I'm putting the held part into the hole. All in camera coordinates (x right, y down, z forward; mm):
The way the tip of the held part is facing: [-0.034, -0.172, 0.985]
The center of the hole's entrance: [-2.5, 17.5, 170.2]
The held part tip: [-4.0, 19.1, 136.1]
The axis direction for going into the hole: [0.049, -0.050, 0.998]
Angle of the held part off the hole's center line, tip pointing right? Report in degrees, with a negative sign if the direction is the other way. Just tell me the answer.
-5
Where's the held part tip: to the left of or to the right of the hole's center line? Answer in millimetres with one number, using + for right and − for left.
0.3
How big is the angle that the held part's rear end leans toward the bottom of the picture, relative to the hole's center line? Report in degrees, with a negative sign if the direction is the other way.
7
